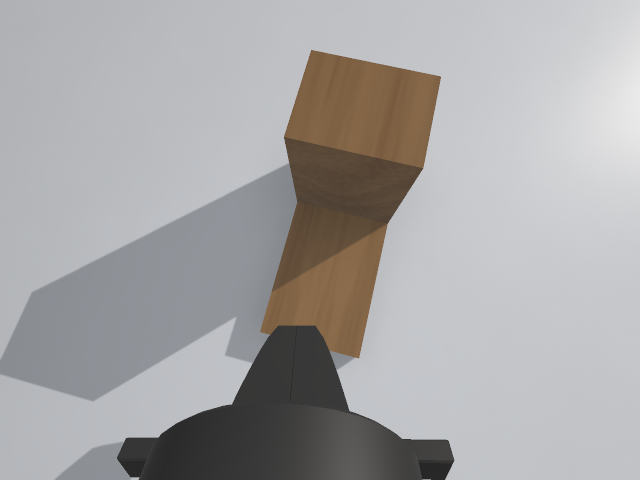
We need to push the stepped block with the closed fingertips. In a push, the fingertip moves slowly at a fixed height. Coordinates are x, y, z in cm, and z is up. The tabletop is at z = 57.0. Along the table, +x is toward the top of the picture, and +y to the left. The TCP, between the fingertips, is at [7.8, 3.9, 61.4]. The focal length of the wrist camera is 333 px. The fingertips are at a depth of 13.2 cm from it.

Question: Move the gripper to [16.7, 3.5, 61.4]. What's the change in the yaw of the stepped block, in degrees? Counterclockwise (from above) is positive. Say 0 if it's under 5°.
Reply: -29

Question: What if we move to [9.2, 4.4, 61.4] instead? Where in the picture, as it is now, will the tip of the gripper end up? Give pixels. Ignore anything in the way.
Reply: [287, 297]

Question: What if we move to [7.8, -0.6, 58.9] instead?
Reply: [397, 330]

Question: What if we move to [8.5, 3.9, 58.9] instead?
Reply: [301, 314]

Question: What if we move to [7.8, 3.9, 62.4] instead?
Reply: [295, 332]
